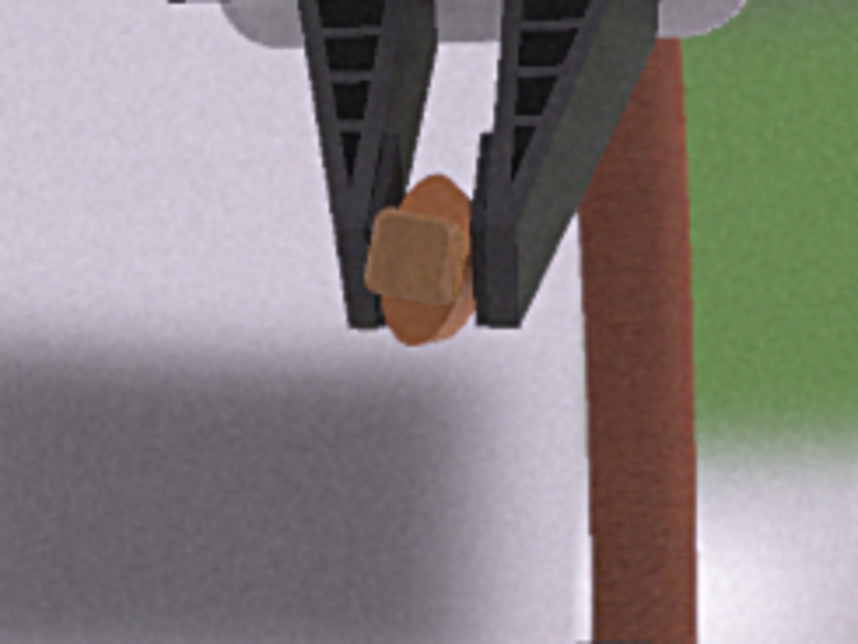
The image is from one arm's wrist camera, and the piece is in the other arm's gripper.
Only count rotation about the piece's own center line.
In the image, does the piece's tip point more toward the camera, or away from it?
Toward
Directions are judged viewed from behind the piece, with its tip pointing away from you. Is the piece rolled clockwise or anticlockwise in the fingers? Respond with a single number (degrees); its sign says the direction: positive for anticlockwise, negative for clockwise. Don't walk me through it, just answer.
11
